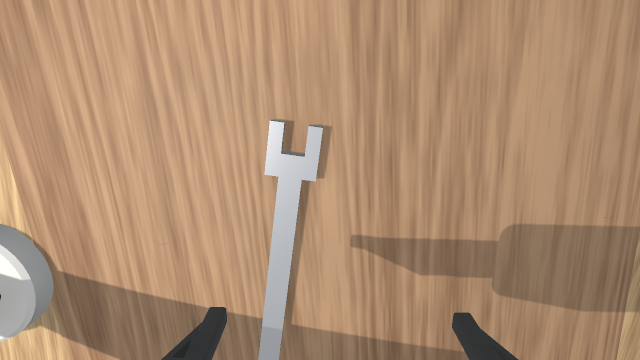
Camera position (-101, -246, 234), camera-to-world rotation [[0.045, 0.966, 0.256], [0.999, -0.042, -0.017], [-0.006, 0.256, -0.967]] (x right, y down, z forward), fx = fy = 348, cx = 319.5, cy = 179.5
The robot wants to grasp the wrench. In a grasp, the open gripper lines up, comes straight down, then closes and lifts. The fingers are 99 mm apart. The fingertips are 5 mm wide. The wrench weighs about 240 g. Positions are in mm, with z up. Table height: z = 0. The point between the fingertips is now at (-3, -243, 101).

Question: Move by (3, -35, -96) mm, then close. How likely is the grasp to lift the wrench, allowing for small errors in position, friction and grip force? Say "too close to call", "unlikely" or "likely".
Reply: likely

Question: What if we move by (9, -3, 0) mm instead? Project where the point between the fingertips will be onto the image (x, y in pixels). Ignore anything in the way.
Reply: (334, 334)

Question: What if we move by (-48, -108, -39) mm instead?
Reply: (125, 197)
